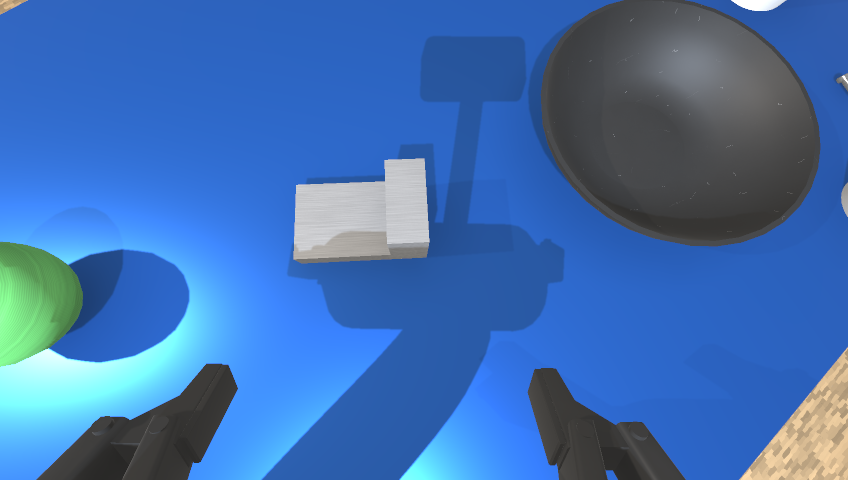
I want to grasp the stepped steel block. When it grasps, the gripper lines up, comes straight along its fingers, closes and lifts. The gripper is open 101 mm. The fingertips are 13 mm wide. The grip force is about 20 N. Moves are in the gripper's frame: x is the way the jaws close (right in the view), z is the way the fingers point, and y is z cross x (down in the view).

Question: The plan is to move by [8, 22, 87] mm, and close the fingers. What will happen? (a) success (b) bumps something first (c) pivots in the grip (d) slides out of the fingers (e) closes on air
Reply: e
